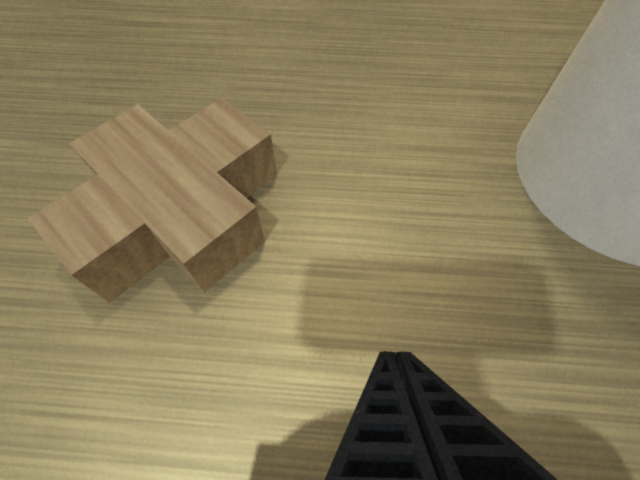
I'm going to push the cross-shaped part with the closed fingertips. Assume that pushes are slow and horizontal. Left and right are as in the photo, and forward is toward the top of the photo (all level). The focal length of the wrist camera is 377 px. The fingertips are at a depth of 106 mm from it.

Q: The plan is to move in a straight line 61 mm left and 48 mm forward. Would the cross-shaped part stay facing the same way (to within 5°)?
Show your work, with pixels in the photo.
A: The push goes from (394, 361) to (203, 217).
In the photo, it goes mostly left.
The center of mass is at (169, 193). Projected to the push's height, it's at (164, 186).
The push's line passes through the center of mass.
Pushing left, through the center of mass, slides it with almost no turn.
Answer: Yes

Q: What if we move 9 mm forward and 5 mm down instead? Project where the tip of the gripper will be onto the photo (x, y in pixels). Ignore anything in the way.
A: (388, 333)
